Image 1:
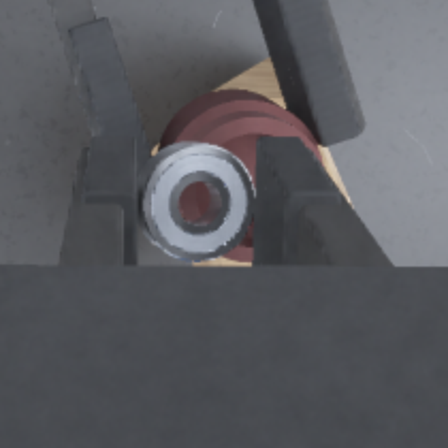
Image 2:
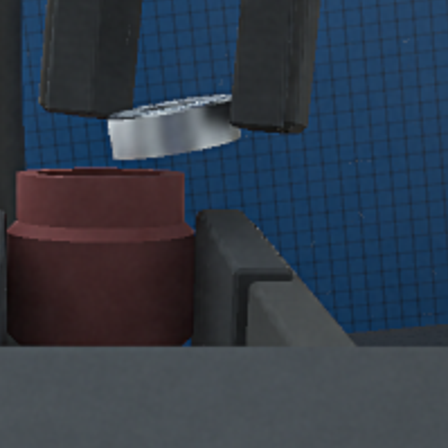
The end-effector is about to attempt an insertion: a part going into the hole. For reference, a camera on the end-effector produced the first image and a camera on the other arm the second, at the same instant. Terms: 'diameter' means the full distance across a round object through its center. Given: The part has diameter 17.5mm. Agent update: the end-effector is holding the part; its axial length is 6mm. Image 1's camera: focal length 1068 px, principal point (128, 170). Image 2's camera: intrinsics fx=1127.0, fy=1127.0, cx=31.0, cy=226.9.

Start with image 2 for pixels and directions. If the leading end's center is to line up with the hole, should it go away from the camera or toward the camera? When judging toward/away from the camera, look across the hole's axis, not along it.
away
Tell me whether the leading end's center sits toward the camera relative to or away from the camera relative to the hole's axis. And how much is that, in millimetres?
toward, 2.1 mm
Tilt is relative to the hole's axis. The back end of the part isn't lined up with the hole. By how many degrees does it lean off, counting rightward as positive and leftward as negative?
-10°
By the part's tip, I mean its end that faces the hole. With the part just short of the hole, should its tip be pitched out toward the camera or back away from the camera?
Out toward the camera
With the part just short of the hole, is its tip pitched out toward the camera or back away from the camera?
Back away from the camera
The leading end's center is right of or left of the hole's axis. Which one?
right
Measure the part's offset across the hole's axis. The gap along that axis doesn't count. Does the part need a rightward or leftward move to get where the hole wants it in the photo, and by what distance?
Leftward, 10.4 mm
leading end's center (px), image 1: (189, 198)
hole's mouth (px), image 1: (253, 190)
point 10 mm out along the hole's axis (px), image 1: (266, 206)
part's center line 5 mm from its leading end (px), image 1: (198, 202)
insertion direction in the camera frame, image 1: [-0.07, -0.20, 0.98]
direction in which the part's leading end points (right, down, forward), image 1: [-0.22, -0.09, 0.97]
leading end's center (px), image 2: (176, 146)
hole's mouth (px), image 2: (100, 172)
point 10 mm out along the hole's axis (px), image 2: (101, 100)
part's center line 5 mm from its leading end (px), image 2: (170, 110)
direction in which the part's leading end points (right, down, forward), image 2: [0.18, 0.97, 0.16]
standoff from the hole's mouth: 3.8 mm
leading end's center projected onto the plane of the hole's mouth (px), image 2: (176, 174)
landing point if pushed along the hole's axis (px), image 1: (186, 193)
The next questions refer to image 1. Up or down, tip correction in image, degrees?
Up 6°
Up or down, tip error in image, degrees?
Down 6°
